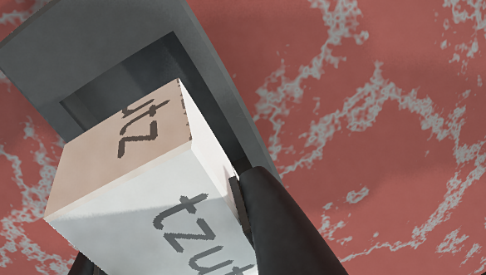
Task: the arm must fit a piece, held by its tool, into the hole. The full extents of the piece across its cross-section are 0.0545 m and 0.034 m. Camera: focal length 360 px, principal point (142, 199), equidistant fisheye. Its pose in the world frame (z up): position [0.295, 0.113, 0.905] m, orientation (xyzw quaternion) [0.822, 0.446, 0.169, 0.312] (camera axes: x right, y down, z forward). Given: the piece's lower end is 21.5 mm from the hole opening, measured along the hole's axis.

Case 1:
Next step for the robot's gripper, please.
It's lined up and straight, so slide it straight in.
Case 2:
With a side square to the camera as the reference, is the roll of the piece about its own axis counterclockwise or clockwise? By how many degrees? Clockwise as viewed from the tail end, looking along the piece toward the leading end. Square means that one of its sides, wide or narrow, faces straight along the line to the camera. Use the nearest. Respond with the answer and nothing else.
Counterclockwise, 25°
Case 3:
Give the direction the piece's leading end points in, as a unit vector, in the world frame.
[0.00, 0.00, -1.00]
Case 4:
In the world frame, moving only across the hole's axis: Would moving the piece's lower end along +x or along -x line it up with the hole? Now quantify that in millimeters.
-x, 0.8 mm
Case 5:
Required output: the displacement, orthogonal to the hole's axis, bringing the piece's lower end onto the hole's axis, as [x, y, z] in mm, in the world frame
[-0.8, -0.4, 0.0]
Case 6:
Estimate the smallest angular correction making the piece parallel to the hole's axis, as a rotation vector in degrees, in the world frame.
[0, 0, 0]
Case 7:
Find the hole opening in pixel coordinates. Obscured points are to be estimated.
(166, 140)
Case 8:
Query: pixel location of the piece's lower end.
(173, 183)
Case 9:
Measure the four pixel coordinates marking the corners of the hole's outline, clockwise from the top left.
(58, 102), (173, 30), (257, 176), (161, 220)
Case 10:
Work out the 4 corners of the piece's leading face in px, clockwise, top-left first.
(70, 143), (176, 80), (257, 216), (170, 253)
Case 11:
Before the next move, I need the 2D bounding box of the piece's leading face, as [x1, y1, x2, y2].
[70, 80, 257, 253]
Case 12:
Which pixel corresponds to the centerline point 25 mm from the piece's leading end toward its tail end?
(180, 250)
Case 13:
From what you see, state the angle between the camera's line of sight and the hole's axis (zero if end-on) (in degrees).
32°
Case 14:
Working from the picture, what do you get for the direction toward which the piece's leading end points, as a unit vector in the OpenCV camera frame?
[0.00, -0.66, 0.75]
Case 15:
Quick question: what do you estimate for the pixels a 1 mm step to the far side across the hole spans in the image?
2.6
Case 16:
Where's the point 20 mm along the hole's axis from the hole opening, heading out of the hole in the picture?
(170, 178)
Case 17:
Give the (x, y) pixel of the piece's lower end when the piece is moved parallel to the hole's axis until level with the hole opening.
(169, 142)
